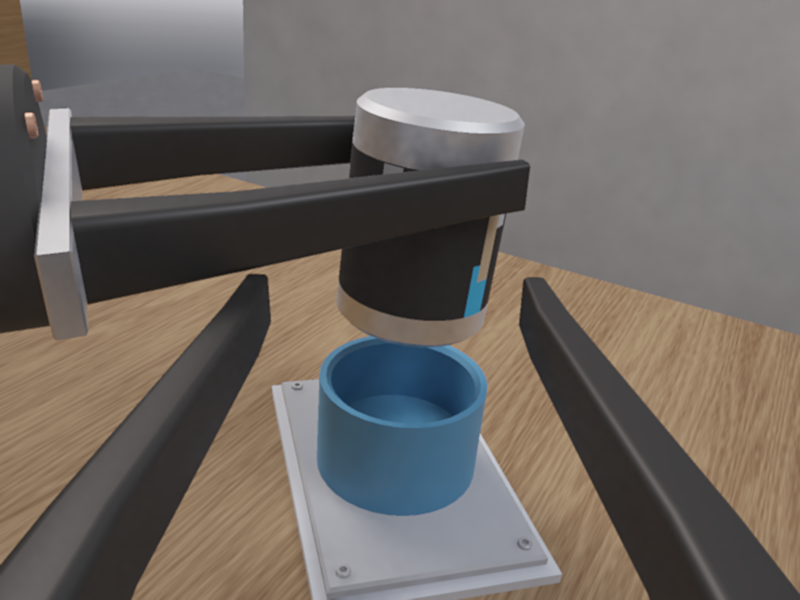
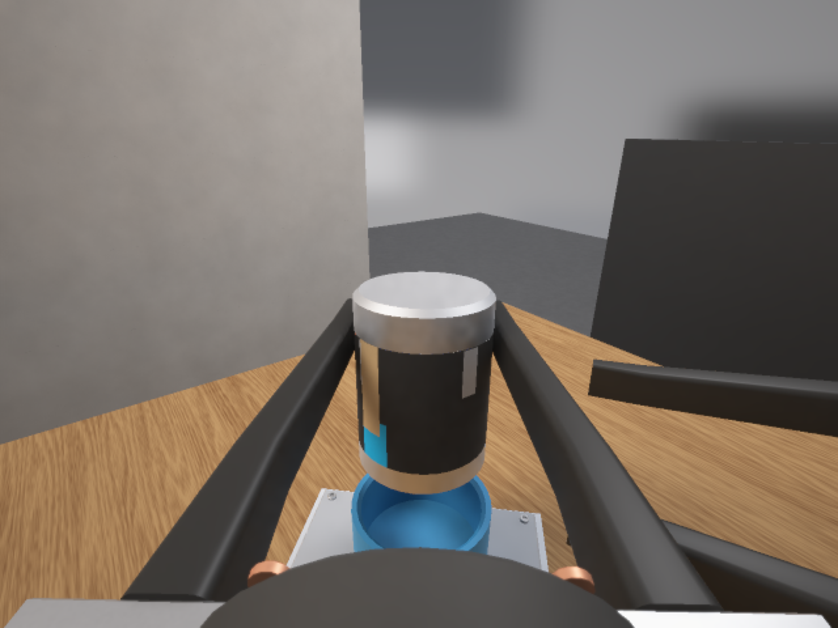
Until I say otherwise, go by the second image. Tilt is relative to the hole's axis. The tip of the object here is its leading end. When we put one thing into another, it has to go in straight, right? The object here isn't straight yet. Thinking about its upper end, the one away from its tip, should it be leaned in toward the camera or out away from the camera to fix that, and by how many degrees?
In toward the camera, 3.2 degrees.
